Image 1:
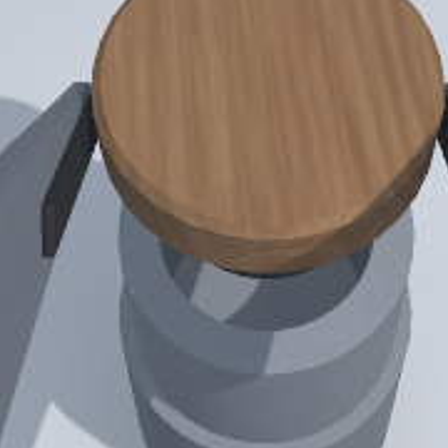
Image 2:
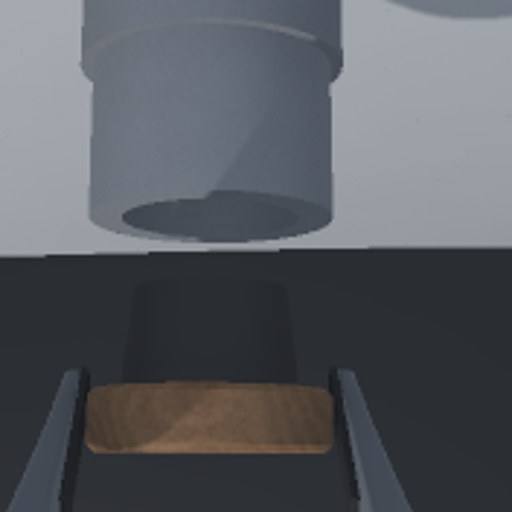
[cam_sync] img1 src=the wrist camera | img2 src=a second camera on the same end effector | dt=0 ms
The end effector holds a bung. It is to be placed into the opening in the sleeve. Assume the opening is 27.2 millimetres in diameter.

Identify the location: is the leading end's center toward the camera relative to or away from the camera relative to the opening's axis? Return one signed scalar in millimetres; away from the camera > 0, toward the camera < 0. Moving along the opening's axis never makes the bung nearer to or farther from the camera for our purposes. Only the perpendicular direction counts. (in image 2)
-0.3
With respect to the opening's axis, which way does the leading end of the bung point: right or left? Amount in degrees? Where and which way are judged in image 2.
0°
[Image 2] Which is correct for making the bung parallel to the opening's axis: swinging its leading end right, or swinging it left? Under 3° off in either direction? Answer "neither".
neither
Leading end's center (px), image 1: [266, 183]
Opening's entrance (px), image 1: [266, 223]
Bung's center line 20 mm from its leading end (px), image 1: [267, 91]
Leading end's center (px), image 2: [210, 289]
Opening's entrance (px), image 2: [210, 219]
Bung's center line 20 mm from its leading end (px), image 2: [209, 423]
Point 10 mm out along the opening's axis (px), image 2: [210, 284]
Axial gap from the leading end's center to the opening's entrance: 10.8 mm
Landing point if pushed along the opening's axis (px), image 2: [210, 218]
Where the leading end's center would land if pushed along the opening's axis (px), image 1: [266, 226]
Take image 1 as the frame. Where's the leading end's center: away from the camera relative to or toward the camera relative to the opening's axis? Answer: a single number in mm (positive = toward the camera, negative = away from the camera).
+0.3
